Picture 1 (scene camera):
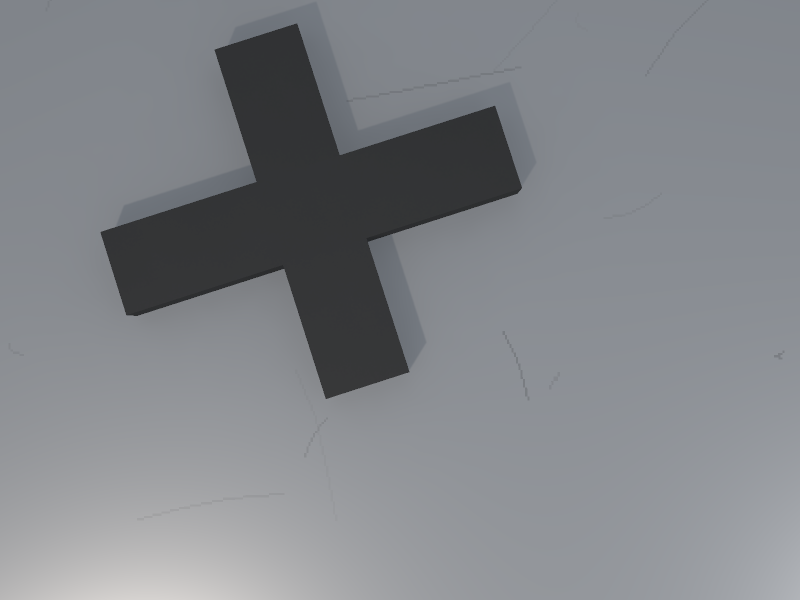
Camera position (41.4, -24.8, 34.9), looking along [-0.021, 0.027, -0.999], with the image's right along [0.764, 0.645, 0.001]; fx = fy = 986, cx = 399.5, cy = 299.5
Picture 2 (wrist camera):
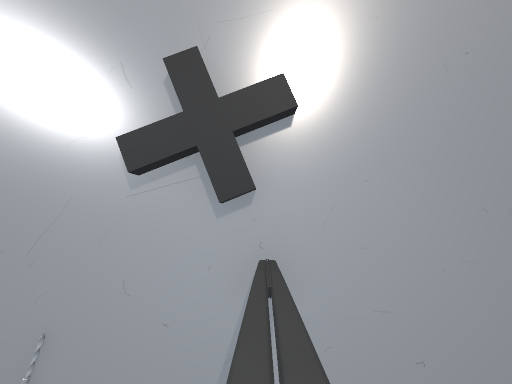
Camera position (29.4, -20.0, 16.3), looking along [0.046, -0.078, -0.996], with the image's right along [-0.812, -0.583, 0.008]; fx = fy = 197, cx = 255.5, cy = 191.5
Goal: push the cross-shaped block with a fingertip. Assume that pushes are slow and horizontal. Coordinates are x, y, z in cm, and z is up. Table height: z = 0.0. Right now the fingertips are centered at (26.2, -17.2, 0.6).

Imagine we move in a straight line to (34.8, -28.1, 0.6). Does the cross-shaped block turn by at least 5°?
Yes

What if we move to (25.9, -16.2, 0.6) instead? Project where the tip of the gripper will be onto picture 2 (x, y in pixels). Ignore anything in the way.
(261, 277)

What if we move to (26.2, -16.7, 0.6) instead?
(263, 269)

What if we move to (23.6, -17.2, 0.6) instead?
(294, 284)

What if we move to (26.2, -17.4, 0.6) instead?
(268, 261)
